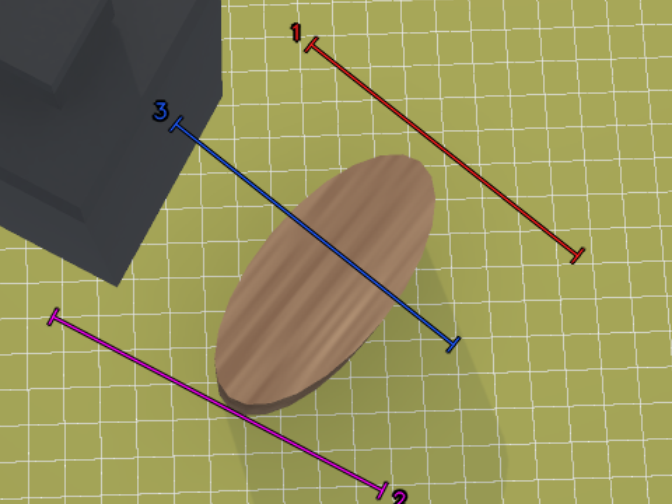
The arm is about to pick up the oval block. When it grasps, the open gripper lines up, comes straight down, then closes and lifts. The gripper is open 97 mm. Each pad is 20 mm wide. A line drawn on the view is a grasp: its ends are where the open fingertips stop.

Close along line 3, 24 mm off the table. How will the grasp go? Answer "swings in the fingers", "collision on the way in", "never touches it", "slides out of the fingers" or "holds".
holds
